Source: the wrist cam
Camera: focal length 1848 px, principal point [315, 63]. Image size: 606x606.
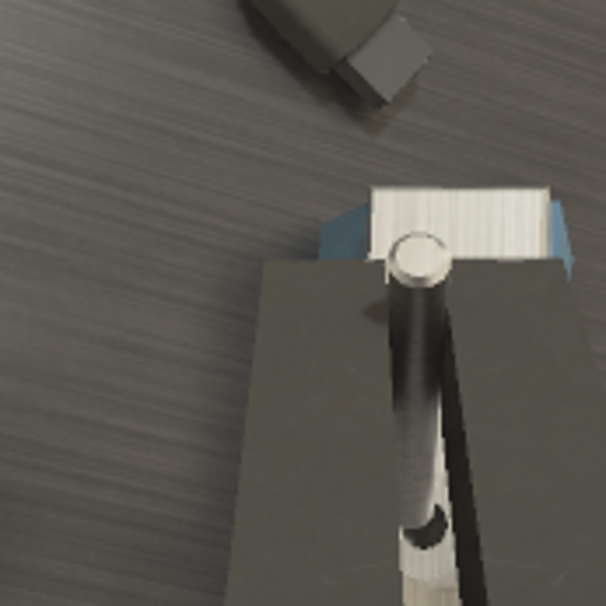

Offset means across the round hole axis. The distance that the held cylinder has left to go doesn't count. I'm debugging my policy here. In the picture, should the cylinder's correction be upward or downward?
Downward
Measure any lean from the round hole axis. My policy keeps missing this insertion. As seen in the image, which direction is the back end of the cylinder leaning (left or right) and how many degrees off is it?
Right, 8 degrees
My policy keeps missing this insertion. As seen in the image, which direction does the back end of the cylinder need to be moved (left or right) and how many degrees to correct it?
Left, 8 degrees
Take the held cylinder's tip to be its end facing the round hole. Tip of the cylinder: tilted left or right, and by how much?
Left by 8°
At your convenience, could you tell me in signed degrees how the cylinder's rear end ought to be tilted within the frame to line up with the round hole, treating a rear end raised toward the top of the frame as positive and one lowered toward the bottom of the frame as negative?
-16°
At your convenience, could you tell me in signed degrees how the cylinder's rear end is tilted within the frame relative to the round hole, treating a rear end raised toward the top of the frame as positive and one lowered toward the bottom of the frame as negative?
+16°
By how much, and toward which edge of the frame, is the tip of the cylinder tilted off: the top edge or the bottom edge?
16° toward the bottom edge
